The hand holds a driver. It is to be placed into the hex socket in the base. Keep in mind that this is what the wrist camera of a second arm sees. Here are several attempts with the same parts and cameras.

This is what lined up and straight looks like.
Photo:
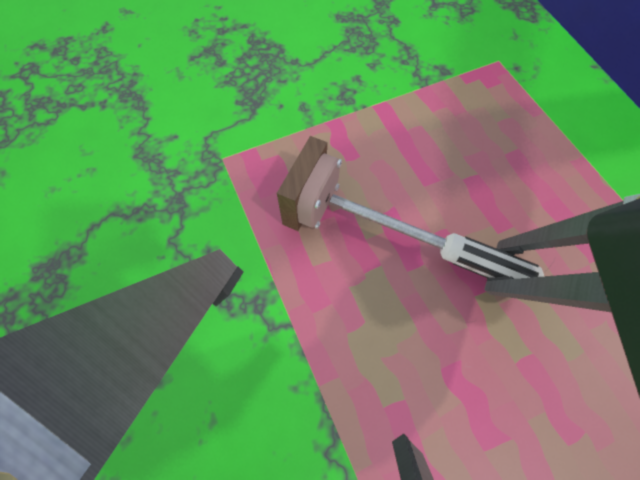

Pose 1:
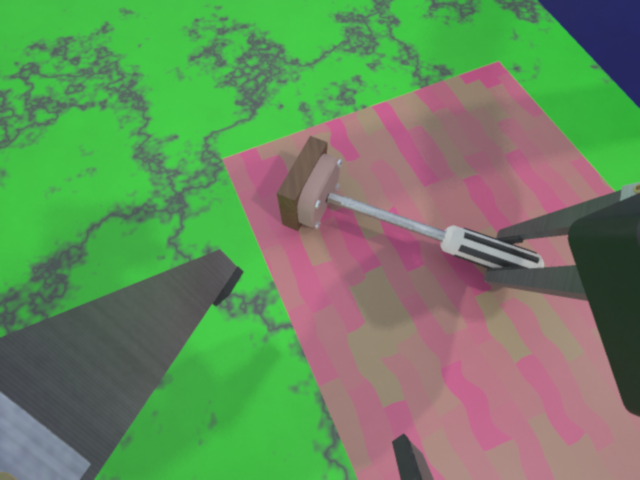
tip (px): (328,196)
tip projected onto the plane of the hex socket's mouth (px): (327,196)

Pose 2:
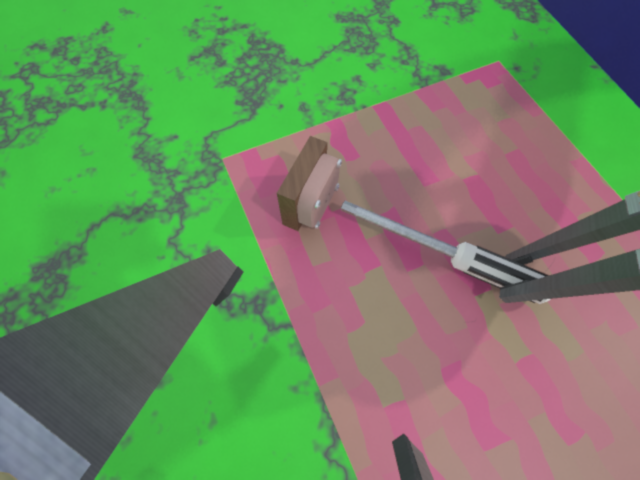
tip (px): (342,205)
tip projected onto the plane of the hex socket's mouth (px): (327,199)
